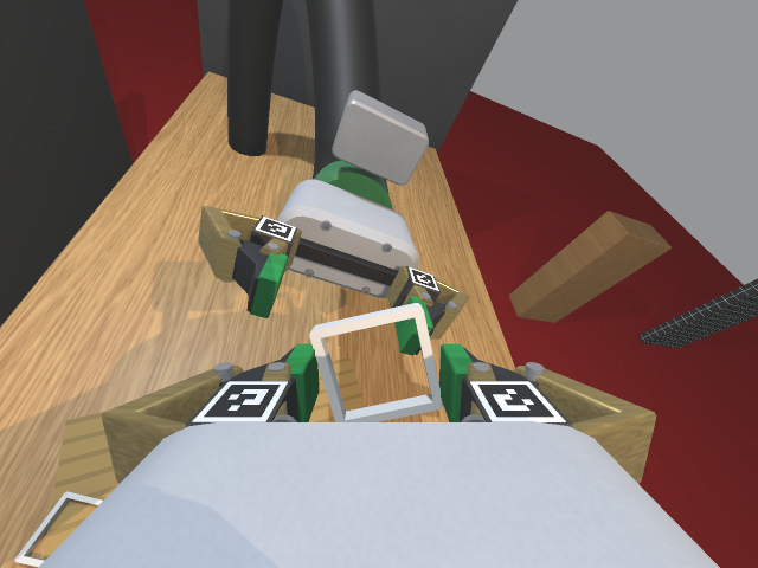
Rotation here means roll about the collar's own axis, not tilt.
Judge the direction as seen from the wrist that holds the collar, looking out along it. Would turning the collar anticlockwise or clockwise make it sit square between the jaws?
clockwise
